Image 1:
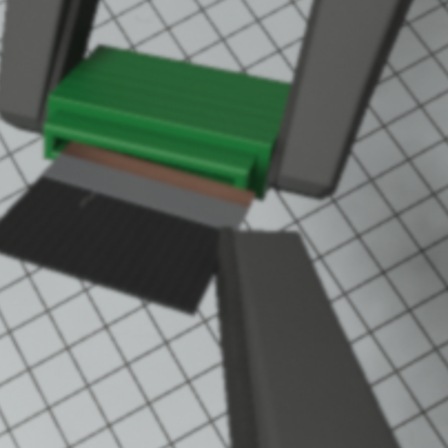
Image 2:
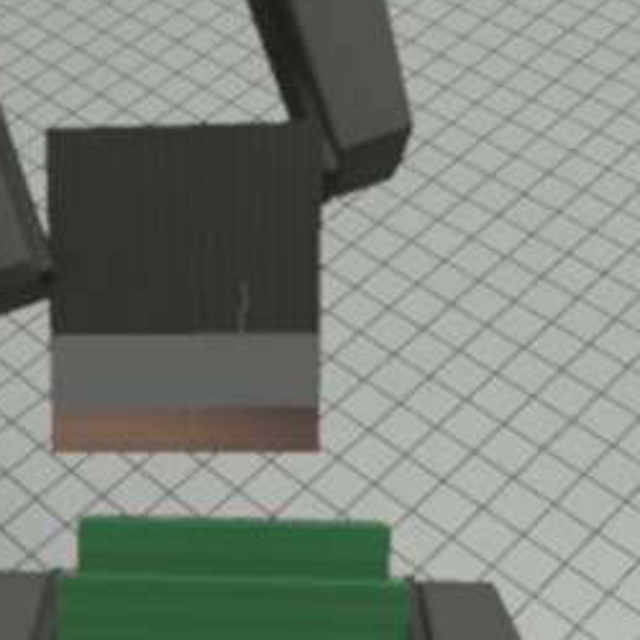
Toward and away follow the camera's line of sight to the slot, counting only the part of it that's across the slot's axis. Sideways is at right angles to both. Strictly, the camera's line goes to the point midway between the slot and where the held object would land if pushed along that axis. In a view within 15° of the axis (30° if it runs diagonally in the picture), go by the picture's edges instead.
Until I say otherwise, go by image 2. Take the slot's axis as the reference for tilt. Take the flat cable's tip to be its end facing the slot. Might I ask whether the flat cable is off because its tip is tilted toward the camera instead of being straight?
No

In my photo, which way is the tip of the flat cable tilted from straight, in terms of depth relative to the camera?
Away from the camera

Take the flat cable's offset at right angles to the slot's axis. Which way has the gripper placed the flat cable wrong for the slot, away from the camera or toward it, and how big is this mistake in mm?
Toward the camera, 3.4 mm.

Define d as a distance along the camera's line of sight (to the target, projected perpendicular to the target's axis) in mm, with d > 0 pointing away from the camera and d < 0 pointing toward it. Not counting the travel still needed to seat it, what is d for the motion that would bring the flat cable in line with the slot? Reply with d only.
3.4

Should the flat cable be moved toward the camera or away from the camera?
away from the camera

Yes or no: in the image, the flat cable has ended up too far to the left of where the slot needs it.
Yes

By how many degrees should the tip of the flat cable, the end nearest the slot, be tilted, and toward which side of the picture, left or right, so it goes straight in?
2° to the left
